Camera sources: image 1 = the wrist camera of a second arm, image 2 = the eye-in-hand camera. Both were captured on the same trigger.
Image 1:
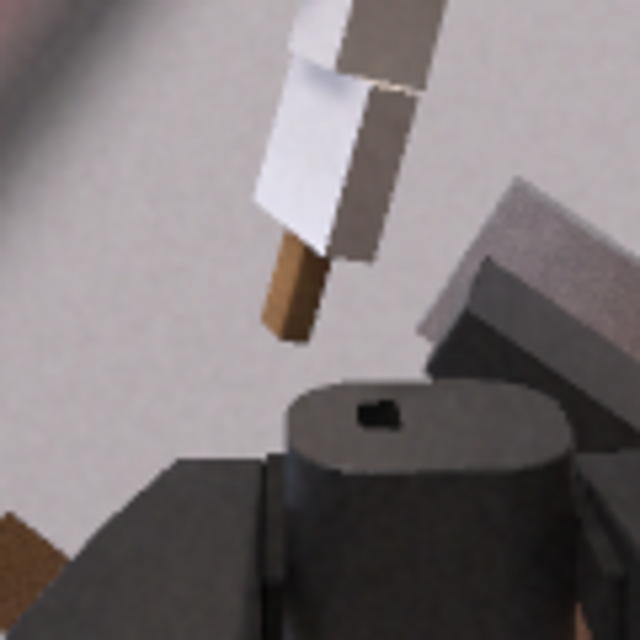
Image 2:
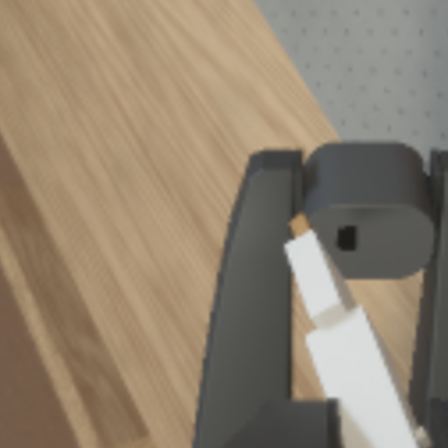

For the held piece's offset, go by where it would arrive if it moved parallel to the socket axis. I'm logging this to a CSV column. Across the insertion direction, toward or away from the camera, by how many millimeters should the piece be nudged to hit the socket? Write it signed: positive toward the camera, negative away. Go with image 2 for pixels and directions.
-7.3

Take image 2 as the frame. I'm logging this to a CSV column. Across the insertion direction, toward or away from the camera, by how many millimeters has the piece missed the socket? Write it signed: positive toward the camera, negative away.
7.3

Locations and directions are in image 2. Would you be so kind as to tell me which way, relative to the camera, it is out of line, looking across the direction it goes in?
Toward the camera

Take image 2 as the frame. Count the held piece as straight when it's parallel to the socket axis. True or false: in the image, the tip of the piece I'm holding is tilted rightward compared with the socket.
False

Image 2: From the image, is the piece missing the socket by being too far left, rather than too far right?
Yes

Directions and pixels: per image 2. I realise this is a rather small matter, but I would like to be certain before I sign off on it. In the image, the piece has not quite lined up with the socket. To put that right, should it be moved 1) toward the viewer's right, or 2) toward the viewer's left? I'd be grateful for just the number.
1
